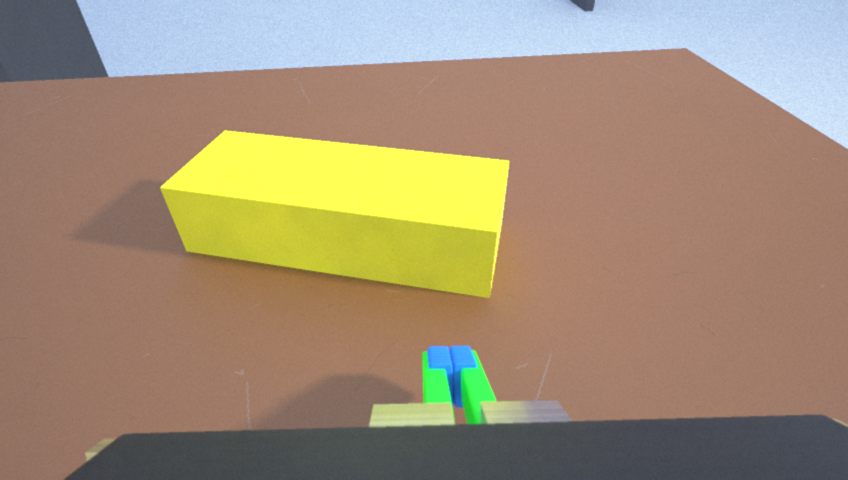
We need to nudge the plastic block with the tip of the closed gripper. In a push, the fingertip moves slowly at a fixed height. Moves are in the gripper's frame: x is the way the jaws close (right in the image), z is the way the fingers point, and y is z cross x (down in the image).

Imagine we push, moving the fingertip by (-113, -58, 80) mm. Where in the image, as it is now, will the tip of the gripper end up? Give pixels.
(194, 195)

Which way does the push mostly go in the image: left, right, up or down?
left

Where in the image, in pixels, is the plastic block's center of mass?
(345, 206)

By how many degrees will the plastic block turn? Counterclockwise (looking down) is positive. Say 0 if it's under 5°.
-14
